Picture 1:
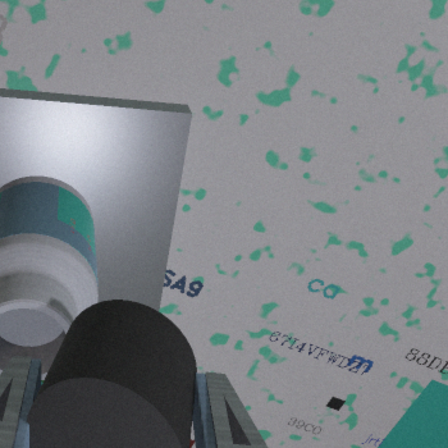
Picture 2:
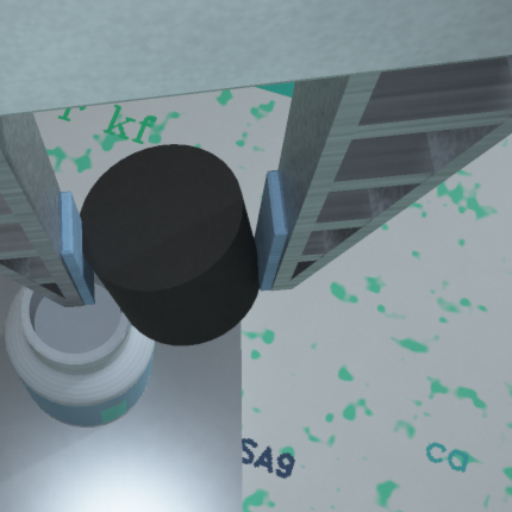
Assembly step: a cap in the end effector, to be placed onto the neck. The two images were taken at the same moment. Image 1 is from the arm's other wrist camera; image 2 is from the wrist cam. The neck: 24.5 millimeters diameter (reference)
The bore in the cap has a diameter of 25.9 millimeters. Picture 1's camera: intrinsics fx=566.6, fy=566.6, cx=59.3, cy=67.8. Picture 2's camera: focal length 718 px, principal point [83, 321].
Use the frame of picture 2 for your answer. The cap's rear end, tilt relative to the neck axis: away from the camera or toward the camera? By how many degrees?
away, 7°

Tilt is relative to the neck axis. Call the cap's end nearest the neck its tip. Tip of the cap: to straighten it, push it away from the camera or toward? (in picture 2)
Away

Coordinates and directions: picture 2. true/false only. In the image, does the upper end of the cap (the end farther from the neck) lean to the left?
true

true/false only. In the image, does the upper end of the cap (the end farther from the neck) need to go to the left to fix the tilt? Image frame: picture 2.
false

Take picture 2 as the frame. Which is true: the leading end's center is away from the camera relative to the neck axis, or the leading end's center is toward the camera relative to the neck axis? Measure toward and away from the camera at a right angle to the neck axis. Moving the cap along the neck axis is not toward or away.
away
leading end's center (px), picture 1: [128, 360]
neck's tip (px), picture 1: [25, 343]
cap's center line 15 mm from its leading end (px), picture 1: [114, 410]
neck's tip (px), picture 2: [75, 308]
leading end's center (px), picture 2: [187, 279]
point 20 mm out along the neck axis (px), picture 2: [68, 275]
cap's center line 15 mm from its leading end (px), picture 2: [171, 243]
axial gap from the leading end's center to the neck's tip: 7.5 mm
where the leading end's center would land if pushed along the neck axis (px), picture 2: [185, 291]
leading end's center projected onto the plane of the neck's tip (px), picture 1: [126, 335]
